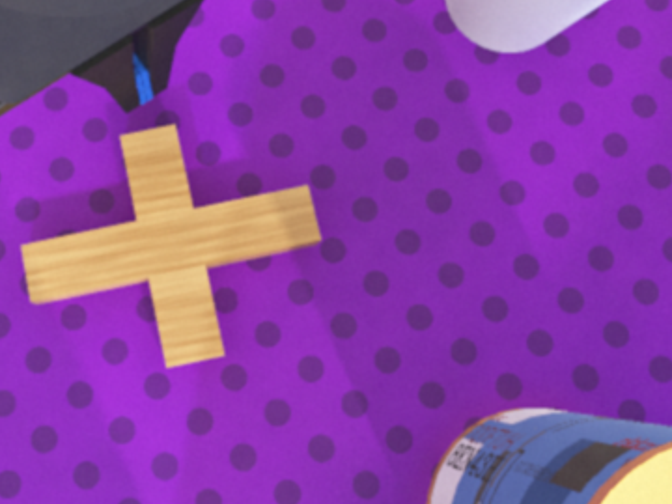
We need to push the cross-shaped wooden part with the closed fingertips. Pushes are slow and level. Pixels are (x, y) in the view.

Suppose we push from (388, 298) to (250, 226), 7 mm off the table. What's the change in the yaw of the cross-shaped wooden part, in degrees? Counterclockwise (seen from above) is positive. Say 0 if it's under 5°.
19
